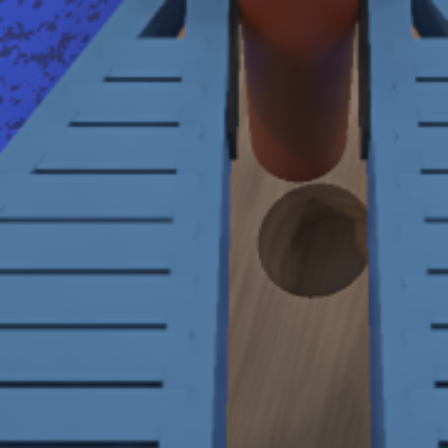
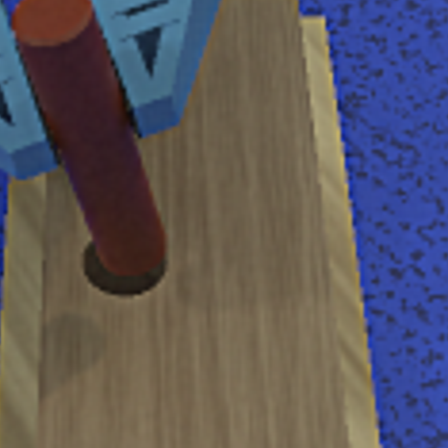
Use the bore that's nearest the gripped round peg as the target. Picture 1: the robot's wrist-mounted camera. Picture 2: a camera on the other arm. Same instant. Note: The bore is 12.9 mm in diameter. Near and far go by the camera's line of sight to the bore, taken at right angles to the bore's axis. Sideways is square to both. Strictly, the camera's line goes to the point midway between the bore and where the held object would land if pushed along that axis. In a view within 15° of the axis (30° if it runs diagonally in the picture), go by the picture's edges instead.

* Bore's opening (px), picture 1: (315, 239)
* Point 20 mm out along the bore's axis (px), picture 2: (126, 175)
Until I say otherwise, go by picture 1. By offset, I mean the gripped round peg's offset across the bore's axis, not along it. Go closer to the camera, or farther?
Closer.
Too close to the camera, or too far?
Too far.
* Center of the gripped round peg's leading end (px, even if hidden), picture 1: (298, 139)
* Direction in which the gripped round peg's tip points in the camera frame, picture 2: [0.19, 0.65, 0.73]
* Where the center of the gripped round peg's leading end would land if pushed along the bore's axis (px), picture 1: (321, 180)
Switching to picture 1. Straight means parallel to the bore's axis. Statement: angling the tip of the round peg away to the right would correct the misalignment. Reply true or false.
true
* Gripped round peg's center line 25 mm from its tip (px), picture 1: (298, 28)
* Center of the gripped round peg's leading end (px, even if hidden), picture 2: (133, 249)
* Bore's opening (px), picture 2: (124, 261)
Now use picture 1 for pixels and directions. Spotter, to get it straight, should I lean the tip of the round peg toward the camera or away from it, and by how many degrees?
Toward the camera, 7°
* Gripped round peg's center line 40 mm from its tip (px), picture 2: (68, 63)
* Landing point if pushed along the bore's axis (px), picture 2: (132, 297)
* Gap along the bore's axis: 12 mm
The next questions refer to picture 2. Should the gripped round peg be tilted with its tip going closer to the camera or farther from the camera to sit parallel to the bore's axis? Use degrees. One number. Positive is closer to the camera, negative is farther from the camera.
3
